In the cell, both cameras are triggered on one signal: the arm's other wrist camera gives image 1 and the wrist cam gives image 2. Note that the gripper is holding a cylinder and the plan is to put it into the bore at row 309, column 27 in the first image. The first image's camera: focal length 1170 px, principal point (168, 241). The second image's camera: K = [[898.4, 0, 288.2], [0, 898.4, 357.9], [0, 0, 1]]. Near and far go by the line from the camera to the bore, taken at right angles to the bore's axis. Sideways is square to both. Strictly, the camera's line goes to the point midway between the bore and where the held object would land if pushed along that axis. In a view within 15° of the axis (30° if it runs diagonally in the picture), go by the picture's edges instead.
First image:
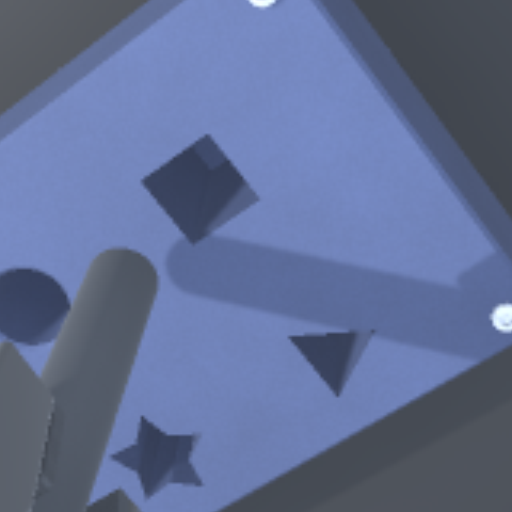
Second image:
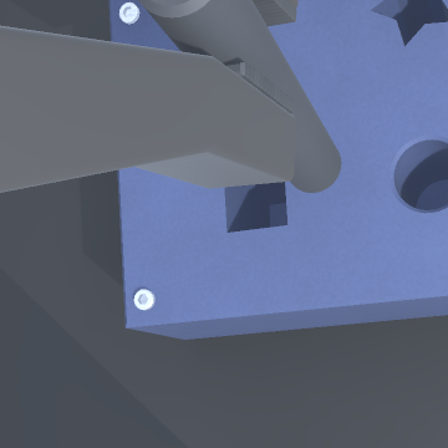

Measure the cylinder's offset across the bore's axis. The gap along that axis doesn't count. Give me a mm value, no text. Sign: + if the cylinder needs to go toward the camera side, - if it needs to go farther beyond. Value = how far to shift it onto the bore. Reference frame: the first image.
-17.5
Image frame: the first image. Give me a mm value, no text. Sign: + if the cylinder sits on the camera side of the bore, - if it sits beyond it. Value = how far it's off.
17.5
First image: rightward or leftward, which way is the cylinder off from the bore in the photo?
rightward
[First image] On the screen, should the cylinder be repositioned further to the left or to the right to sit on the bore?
It should be repositioned further to the left.
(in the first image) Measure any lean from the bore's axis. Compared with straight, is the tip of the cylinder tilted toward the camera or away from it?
The tip is tilted 3° toward the camera.
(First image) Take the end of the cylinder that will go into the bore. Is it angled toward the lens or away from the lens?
Toward the lens
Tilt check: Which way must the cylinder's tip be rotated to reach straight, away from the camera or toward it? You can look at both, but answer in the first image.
The tip must be rotated 3° away from the camera.
